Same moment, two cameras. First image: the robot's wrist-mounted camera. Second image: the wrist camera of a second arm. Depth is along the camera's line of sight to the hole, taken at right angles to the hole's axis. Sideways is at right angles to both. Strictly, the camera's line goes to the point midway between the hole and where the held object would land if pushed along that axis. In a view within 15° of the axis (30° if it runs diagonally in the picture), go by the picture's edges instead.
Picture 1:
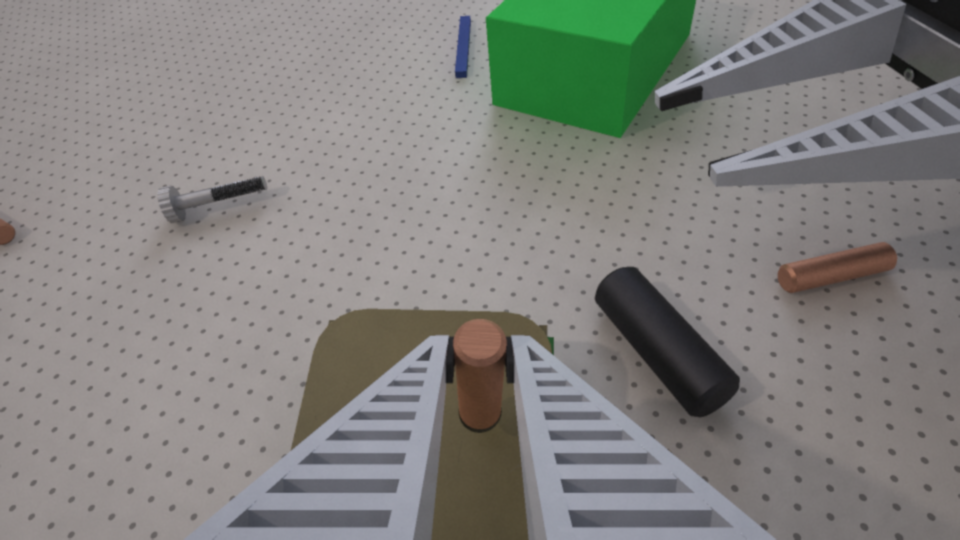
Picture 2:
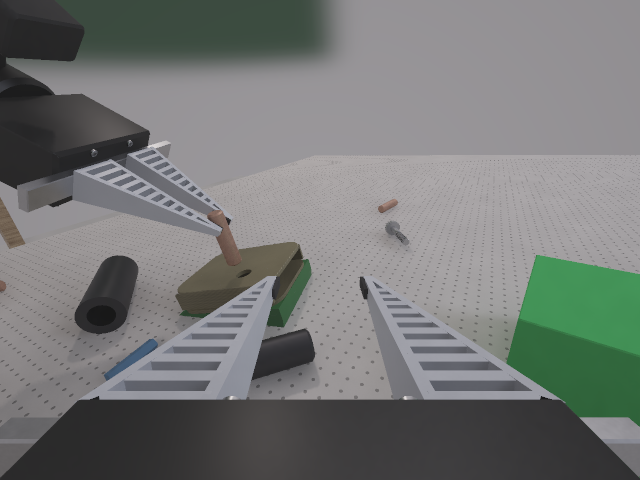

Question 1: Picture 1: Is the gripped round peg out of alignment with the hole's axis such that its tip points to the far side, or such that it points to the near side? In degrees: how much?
1 deg to the near side
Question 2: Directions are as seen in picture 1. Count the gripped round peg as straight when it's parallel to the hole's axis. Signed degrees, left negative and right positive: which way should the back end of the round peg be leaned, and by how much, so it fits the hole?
-7°
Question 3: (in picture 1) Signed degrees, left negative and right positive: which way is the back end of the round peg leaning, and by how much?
+7°
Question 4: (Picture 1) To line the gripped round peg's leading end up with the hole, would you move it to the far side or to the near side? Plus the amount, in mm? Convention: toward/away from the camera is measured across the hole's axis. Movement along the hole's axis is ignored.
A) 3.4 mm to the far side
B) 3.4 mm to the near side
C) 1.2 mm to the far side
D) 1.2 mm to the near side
A
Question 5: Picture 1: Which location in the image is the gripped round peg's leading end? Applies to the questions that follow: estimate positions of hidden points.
(480, 410)
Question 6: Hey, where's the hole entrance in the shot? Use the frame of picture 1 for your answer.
(480, 410)
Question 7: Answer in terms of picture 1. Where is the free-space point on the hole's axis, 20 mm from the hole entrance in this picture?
(473, 391)
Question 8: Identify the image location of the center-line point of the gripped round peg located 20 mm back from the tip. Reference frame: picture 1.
(480, 384)
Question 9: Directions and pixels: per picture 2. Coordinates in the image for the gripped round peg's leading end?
(235, 262)
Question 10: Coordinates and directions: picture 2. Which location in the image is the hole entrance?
(243, 273)
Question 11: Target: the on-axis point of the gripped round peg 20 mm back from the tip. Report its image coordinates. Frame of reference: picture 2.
(226, 242)
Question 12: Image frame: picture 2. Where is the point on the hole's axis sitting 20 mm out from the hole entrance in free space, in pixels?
(235, 253)
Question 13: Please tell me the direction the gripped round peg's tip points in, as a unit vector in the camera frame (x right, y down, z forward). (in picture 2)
[0.21, 0.86, 0.46]
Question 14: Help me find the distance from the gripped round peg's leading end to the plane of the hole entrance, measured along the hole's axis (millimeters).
11.7
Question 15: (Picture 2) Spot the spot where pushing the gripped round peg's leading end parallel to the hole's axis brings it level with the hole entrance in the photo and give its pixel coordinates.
(239, 274)
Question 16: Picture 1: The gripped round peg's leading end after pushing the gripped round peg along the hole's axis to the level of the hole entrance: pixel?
(483, 420)
